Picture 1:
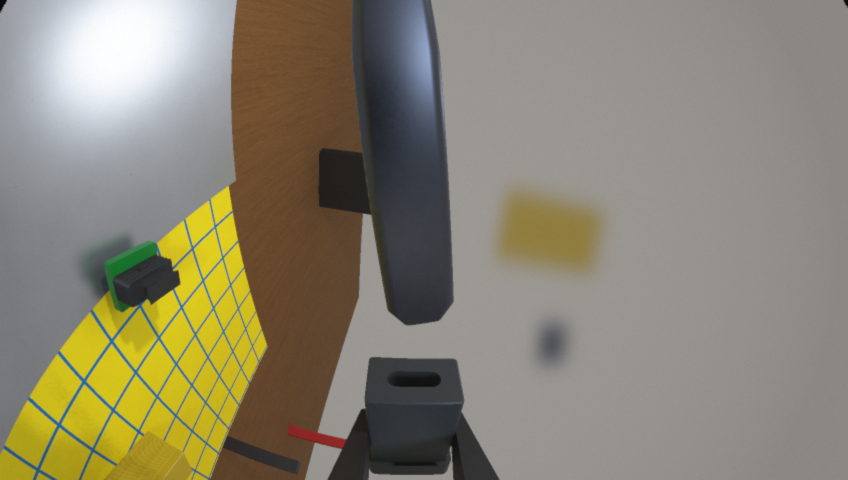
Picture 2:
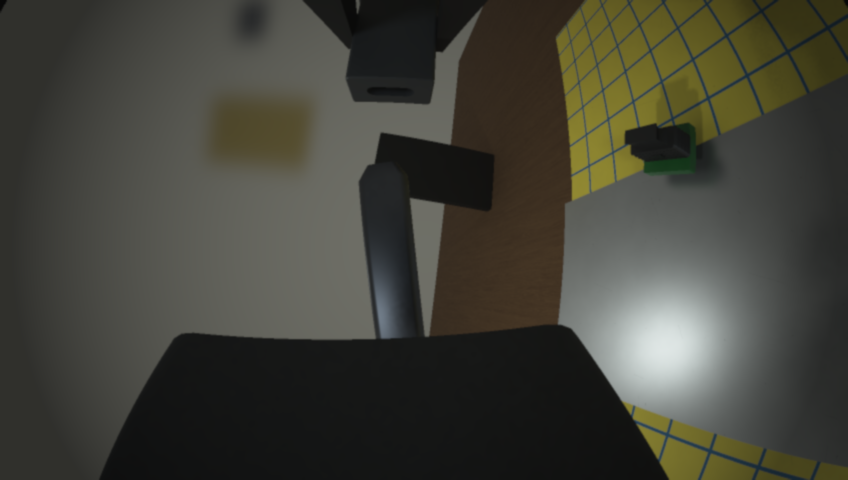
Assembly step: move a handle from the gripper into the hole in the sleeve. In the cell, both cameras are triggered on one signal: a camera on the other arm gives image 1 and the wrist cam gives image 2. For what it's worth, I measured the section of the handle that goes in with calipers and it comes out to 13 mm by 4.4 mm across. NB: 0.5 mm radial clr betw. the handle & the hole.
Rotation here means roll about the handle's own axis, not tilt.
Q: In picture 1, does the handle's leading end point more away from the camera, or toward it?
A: Away
